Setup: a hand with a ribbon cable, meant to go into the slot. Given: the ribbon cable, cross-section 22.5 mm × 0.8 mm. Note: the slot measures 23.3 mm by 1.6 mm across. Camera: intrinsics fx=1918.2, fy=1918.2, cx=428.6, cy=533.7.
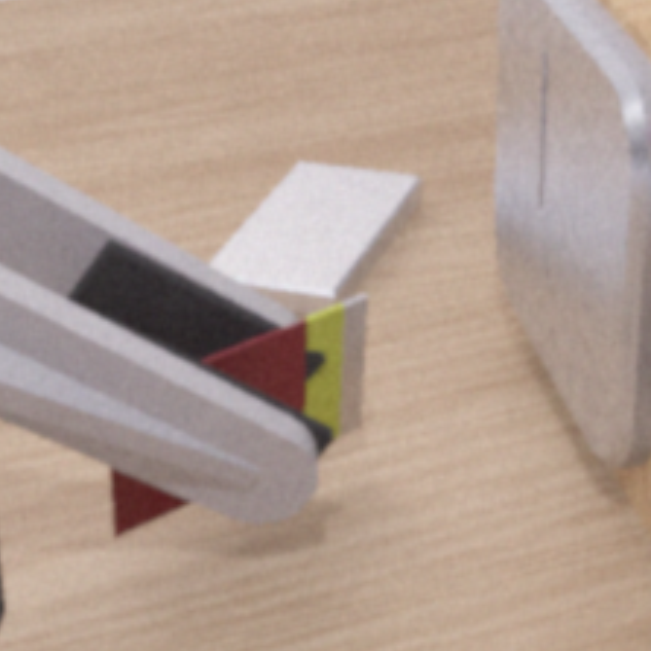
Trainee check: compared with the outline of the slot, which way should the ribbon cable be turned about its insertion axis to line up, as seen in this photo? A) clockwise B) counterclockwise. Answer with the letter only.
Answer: B

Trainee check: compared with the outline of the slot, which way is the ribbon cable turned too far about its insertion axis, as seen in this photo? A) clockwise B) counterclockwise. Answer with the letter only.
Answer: A

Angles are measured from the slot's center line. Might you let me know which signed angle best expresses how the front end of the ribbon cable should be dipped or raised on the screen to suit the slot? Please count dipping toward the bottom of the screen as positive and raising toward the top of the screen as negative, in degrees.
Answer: +13.0°

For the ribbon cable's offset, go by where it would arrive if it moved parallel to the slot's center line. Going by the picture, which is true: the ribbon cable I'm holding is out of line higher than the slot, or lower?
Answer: lower

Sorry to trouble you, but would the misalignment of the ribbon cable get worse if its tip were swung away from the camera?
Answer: Yes

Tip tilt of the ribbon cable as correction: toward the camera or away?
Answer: As correction, the tip should be tilted 23.8° toward the camera.

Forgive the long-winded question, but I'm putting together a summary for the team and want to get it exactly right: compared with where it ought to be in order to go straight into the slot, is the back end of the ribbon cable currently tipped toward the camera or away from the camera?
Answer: Toward
